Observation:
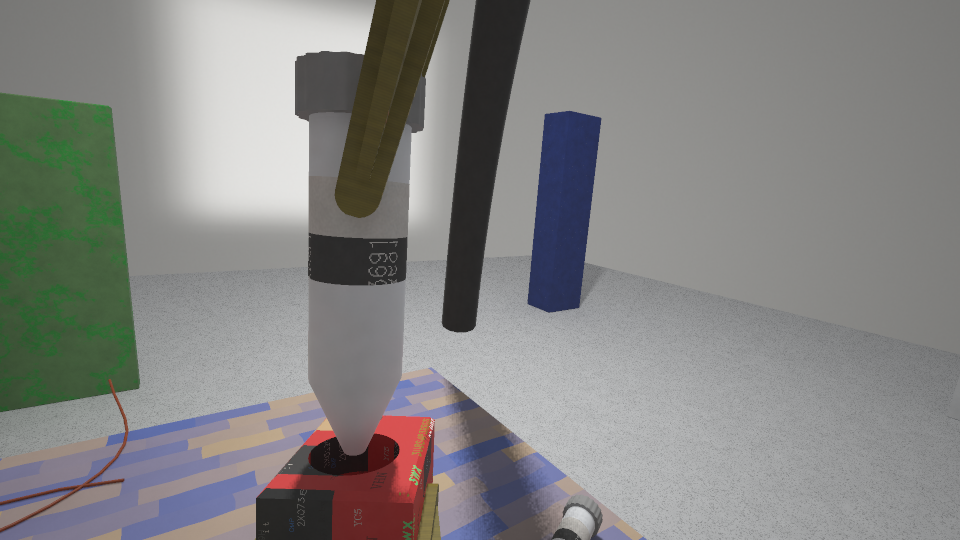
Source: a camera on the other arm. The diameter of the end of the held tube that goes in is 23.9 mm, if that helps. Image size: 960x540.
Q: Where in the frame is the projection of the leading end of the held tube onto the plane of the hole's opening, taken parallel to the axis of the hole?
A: (354, 455)
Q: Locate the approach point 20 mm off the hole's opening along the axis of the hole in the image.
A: (356, 382)
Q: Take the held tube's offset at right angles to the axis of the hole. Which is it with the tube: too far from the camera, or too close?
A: Too close to the camera, 2.2 mm.
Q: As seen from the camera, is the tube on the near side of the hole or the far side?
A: near
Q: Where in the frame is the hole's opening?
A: (355, 451)
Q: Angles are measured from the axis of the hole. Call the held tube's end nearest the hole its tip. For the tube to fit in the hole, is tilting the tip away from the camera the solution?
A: No
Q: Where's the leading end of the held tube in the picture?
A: (354, 449)
